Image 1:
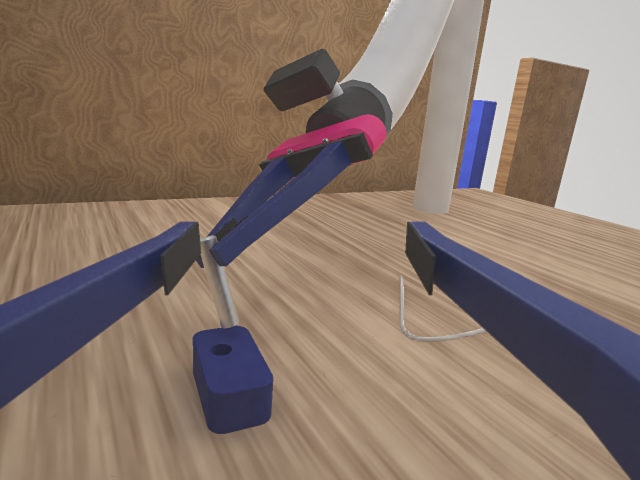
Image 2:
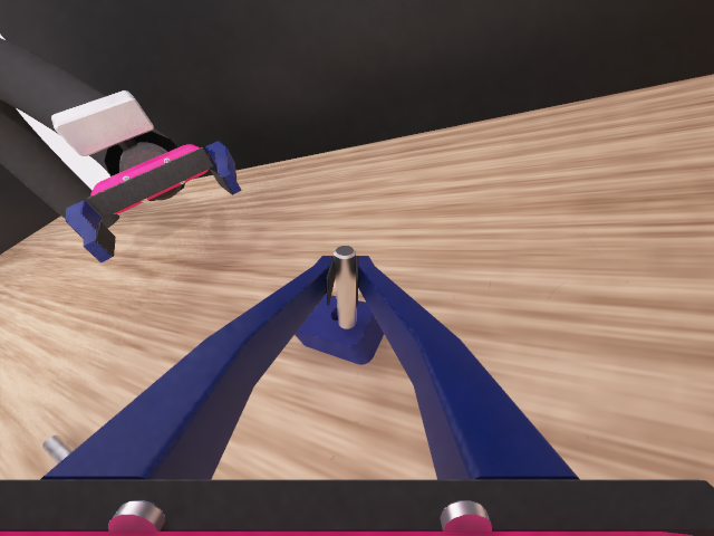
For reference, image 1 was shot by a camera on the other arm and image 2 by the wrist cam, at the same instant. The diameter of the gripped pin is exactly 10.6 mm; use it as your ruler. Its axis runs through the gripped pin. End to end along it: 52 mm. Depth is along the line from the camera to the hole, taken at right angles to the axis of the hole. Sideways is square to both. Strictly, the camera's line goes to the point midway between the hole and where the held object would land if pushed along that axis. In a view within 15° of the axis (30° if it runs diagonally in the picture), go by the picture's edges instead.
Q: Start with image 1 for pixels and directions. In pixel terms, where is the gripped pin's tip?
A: [230, 326]
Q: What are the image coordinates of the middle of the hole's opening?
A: [221, 349]
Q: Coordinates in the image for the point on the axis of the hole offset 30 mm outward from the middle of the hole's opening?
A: [221, 298]
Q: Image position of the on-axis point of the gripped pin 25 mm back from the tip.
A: [219, 284]
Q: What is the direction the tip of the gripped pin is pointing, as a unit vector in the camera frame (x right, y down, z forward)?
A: [0.23, 0.96, 0.15]
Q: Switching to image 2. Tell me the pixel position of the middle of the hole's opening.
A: [339, 313]
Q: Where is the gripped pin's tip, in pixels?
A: [347, 323]
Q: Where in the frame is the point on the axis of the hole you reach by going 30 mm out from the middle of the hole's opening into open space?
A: [319, 282]
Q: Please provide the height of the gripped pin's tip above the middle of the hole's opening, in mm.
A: 5.5
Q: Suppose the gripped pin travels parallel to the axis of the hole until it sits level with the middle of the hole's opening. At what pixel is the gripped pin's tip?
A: [350, 328]
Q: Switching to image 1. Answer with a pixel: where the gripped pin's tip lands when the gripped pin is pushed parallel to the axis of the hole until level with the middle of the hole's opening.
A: [230, 334]
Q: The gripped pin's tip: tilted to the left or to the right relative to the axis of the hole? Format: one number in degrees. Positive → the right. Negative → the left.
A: 16
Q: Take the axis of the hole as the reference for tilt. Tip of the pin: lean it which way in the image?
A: Left
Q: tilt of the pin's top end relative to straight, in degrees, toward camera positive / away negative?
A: -12°
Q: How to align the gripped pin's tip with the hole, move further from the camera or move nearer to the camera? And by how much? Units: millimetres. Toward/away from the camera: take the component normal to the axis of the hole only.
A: 14.8 mm nearer
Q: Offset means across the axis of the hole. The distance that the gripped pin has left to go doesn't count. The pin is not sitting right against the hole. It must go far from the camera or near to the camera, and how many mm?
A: Near to the camera, by 14.8 mm.
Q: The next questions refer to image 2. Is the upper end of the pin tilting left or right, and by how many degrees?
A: Right, 19 degrees
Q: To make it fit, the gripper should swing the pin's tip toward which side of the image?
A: Right
